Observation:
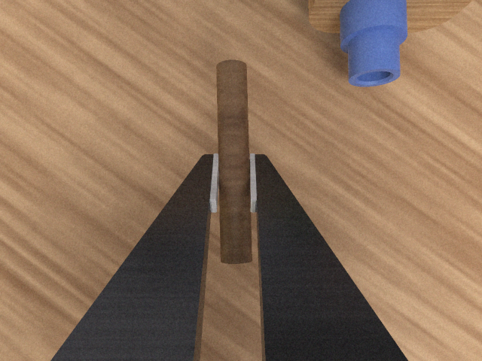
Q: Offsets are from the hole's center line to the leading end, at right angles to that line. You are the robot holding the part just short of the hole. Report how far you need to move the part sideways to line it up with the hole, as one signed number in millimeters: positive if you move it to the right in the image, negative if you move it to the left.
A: +36.0 mm

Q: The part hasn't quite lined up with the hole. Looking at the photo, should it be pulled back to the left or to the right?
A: It should be pulled back to the right.

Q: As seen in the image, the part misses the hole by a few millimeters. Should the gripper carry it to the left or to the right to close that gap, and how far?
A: To the right, 36.0 mm

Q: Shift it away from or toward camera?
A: Away
